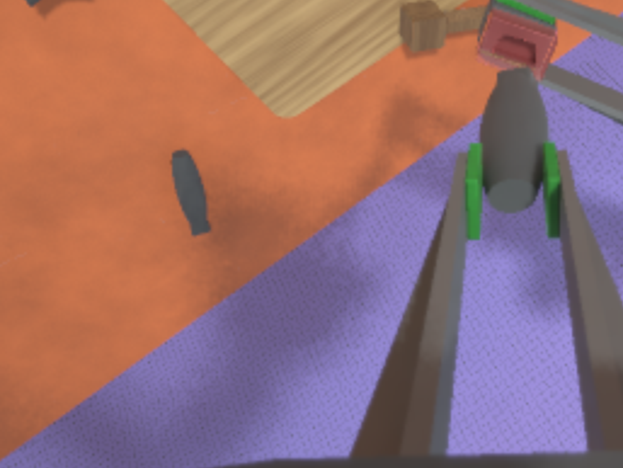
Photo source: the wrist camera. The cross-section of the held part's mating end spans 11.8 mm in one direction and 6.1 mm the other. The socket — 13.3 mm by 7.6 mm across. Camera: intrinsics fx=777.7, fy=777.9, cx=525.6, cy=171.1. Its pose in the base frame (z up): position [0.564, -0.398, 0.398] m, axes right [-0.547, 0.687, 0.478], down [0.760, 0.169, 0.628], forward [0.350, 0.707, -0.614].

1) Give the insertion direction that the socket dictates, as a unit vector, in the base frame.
[-0.14, 0.49, -0.86]
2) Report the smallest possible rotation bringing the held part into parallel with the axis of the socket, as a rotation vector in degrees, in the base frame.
[-4, 6, 4]
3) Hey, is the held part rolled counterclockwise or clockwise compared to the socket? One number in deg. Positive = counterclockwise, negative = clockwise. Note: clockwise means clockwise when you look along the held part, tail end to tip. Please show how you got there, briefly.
Across its tip, its midline runs from [495, 82] to [535, 75]
Matched to the socket, that would run from [496, 71] to [534, 85]
So it's rolled about 31° counterclockwise
Answer: +31
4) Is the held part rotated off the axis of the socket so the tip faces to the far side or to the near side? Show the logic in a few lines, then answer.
Tip at [515, 78]
50 mm back along its center line: [513, 157]
If it were straight, that would be at [512, 185]
The difference has a component of 26.9 px to the near side
At about 3.79 px/mm, that's 26.9 / 3.79 = 7.1 mm
Its tail end leans asin(7.1 / 50) = 8° that way, so its tip points to the far side
Answer: far side
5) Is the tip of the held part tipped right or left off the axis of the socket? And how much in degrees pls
0°
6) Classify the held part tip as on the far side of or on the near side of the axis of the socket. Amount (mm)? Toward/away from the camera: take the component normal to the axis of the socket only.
0.4 mm to the far side
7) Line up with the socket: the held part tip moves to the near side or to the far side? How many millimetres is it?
0.4 mm to the near side
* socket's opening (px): [516, 51]
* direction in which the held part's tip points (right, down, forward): [0.00, -0.44, 0.90]
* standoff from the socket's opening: 16.2 mm
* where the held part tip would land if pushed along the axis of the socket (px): [516, 52]
